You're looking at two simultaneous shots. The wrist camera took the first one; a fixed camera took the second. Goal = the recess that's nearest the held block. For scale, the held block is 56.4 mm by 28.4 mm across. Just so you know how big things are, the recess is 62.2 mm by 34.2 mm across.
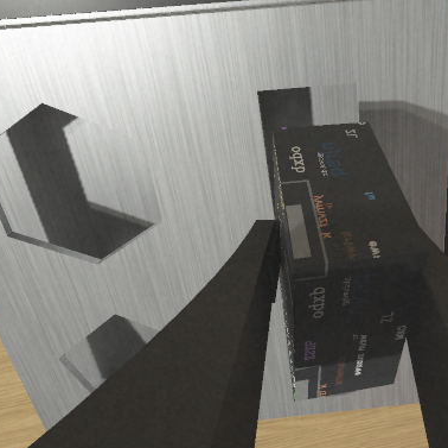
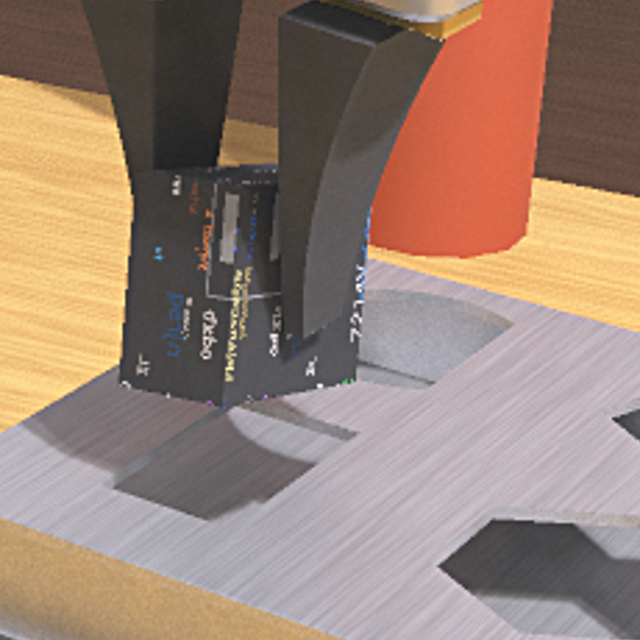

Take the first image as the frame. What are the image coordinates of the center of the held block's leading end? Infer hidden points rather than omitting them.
(318, 196)

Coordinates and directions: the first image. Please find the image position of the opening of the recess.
(314, 168)

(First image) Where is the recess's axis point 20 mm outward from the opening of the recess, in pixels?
(317, 196)

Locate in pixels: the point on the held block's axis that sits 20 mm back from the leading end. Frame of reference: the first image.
(329, 243)

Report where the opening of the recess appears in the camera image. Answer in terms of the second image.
(233, 457)

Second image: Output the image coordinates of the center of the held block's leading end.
(239, 384)

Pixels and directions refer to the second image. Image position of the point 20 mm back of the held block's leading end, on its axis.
(246, 298)

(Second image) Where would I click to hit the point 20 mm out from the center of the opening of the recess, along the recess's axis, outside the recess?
(239, 379)

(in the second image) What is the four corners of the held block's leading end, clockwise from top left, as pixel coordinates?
(118, 385), (255, 362), (355, 382), (222, 407)

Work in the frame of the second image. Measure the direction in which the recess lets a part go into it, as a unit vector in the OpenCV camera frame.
[-0.06, 0.94, 0.32]

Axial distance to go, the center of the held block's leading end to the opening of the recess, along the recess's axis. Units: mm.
18 mm

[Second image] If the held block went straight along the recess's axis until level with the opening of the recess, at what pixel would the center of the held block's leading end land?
(233, 456)

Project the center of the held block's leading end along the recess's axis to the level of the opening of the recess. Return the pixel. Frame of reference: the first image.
(315, 170)

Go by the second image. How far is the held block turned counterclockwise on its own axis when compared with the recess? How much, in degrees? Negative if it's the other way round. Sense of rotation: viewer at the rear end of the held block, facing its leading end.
-4.8

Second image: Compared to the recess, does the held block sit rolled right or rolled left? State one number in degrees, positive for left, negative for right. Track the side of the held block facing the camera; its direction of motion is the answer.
4.8

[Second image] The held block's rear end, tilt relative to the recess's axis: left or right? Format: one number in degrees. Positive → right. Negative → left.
0.4

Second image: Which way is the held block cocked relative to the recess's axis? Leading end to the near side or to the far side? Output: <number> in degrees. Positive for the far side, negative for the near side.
-14.2

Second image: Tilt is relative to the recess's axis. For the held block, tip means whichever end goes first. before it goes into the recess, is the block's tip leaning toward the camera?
yes
